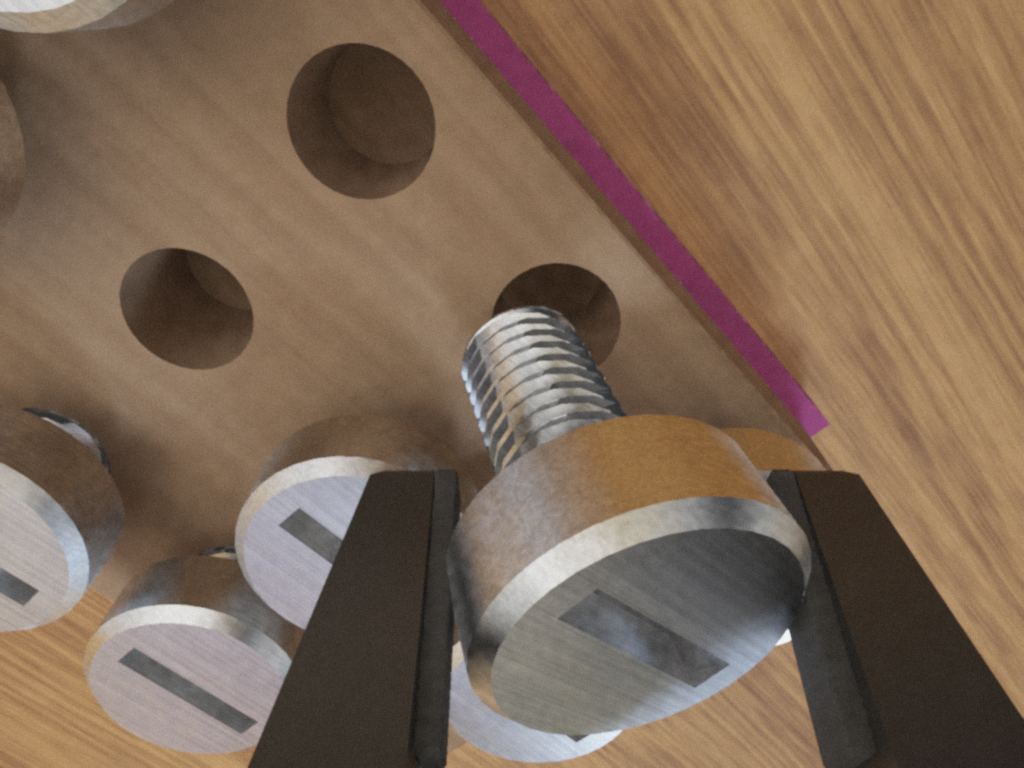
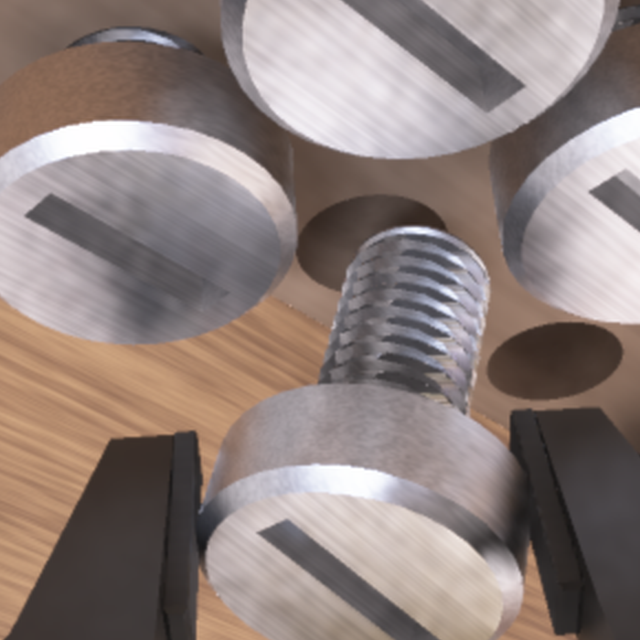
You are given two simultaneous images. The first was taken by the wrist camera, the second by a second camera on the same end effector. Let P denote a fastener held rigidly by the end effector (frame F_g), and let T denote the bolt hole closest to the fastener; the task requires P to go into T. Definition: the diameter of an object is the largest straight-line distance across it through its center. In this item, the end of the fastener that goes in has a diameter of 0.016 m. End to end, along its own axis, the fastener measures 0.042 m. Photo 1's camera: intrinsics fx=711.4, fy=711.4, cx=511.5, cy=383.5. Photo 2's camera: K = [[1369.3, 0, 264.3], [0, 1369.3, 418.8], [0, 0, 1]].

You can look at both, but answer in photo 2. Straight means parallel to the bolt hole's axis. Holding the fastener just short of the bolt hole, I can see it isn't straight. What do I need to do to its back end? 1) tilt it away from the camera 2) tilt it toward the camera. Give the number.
1
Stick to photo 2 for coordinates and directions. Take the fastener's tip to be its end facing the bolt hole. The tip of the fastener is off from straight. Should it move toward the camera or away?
toward
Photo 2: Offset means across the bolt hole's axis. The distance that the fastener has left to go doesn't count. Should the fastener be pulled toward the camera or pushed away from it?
pushed
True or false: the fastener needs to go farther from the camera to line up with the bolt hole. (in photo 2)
True
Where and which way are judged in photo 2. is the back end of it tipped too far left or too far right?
left
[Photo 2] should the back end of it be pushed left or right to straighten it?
right
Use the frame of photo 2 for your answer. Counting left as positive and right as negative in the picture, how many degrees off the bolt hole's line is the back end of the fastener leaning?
13°
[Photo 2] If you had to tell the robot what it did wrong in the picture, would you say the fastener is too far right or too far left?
I'd say it's too far right.
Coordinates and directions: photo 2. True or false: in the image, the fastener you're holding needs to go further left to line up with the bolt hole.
True
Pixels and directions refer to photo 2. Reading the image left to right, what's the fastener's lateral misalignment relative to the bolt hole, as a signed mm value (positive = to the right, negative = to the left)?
+4.9 mm
